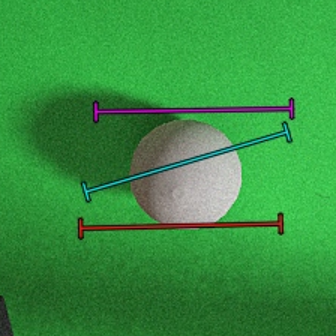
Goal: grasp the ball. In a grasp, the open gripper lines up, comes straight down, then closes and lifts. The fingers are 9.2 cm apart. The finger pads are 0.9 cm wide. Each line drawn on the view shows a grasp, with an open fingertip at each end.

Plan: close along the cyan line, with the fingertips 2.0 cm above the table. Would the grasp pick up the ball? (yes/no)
yes
